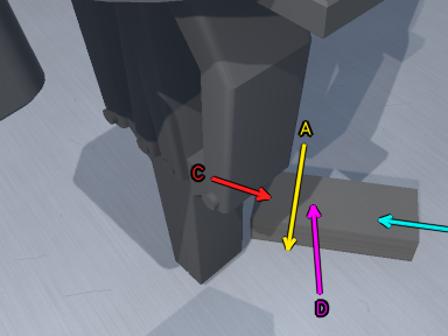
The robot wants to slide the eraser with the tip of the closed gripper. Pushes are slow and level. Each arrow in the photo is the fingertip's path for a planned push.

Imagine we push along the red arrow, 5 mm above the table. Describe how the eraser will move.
It slides along with almost no turn.
